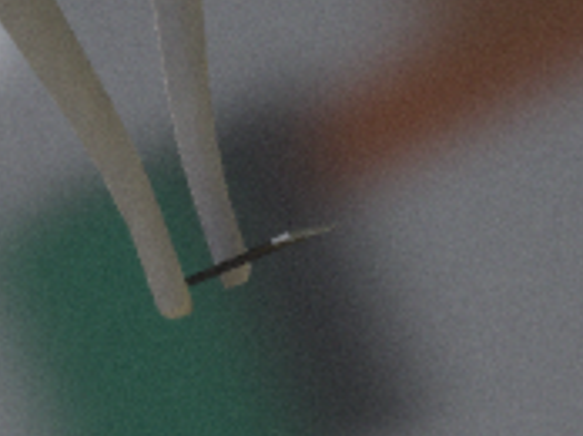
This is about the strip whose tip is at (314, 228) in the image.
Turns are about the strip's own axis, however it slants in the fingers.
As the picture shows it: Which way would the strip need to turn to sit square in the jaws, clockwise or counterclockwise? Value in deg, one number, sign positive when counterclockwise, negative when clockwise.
10
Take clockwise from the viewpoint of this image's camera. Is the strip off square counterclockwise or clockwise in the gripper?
clockwise
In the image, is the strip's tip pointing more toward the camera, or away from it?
toward
